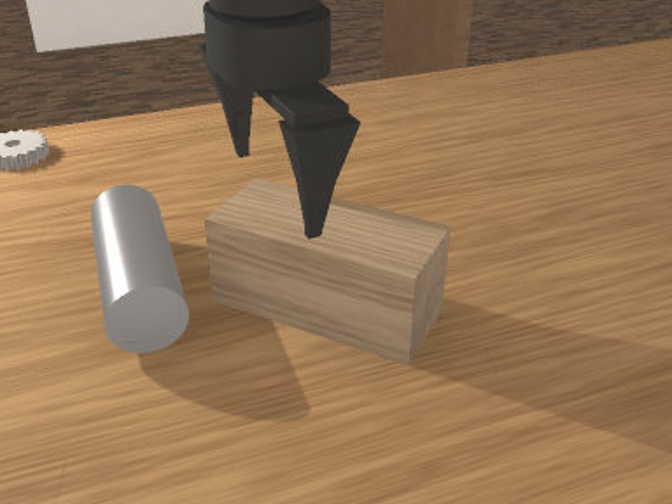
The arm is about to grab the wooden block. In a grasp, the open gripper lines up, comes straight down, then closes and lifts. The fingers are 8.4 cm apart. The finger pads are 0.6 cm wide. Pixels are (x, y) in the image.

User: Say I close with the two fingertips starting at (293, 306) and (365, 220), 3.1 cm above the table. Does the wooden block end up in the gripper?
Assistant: Yes
